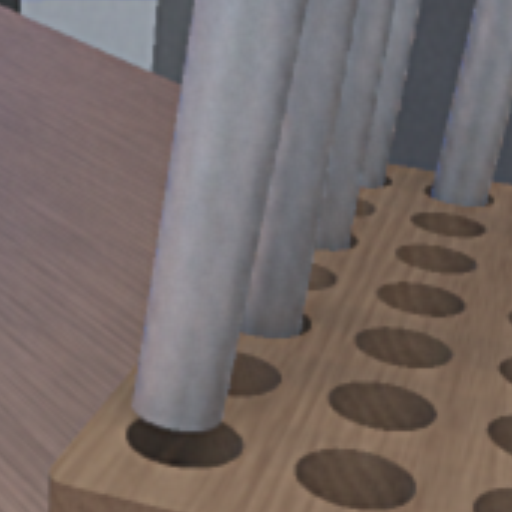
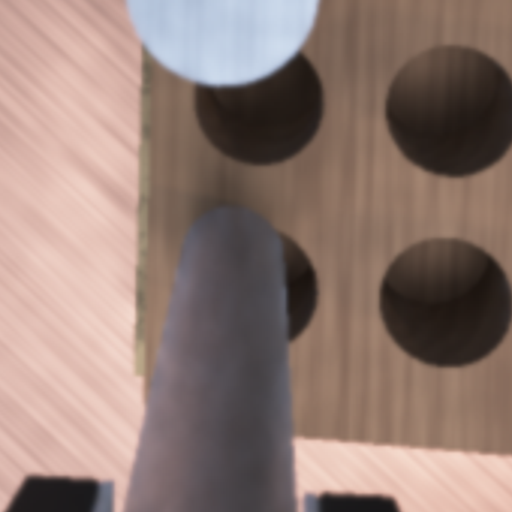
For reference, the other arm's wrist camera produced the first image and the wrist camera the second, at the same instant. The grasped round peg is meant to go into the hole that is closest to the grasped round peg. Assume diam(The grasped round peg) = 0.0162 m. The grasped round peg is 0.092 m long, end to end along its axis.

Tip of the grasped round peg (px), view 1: (177, 411)
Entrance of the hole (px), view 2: (253, 288)
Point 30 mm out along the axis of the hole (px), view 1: (204, 267)
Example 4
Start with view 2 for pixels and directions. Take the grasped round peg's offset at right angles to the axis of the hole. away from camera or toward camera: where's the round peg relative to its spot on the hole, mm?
toward camera, 5 mm
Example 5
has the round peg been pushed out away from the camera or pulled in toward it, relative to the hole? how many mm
pulled in toward the camera, 5 mm
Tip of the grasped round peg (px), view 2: (232, 257)
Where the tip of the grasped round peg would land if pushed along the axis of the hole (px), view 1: (176, 421)
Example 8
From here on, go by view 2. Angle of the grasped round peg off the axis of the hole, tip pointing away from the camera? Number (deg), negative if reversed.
5
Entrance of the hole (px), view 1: (184, 439)
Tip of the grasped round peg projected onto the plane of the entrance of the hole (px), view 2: (233, 252)
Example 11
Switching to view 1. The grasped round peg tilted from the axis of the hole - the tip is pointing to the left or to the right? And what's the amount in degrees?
4 degrees left
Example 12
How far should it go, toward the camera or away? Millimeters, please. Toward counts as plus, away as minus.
+6 mm
